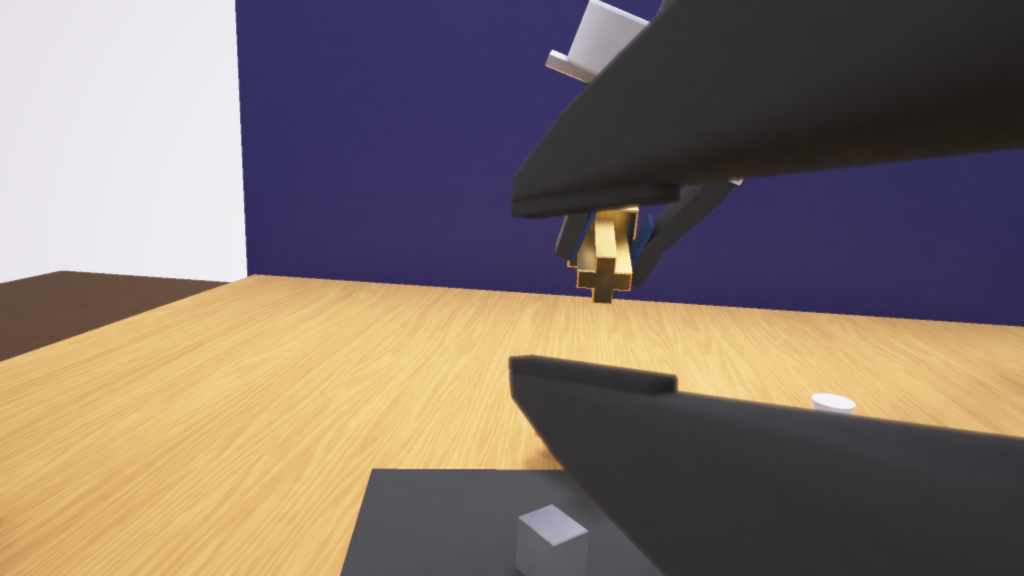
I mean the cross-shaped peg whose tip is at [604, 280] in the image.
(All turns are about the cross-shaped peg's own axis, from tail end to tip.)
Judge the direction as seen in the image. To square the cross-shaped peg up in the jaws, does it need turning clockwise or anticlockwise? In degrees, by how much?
20° clockwise
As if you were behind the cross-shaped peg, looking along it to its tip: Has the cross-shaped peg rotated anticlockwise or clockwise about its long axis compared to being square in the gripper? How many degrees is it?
20° clockwise
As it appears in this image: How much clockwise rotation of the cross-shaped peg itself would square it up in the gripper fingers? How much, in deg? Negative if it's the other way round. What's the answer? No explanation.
20
